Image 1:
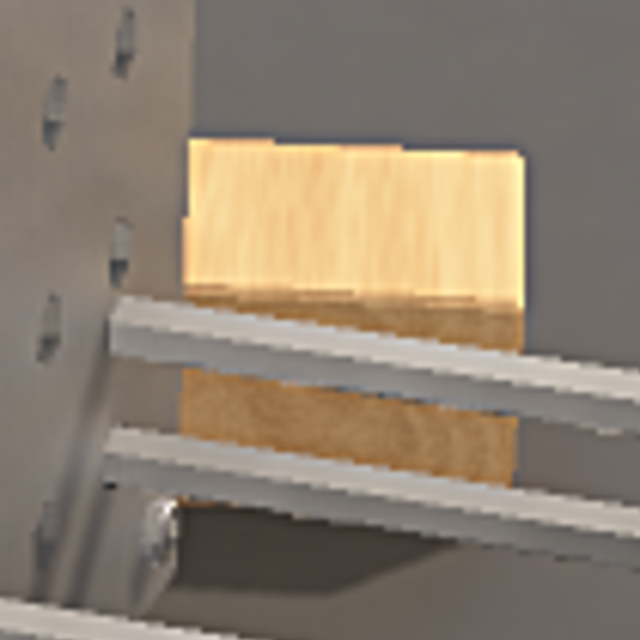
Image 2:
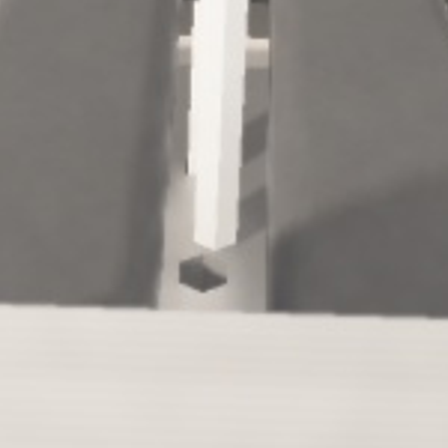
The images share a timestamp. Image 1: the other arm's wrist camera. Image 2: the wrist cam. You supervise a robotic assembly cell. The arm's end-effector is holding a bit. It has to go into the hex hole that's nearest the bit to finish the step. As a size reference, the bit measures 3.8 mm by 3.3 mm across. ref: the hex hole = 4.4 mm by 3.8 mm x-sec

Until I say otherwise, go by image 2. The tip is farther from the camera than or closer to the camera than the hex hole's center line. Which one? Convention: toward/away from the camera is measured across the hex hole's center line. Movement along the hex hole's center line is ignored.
Farther
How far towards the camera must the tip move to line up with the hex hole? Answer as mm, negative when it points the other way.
4
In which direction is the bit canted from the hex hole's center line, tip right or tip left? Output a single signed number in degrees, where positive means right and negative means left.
0.0
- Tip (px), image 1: (115, 325)
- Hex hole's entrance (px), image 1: (119, 255)
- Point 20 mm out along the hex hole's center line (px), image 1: (460, 304)
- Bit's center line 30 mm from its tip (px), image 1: (630, 403)
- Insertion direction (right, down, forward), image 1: [-0.94, -0.18, 0.28]
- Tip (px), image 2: (215, 236)
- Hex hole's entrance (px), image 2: (203, 272)
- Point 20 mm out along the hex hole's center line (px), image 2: (211, 66)
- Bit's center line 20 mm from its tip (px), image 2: (224, 32)
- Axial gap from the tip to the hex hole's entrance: 0 mm
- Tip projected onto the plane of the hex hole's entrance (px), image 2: (215, 237)
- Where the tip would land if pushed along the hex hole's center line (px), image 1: (113, 325)
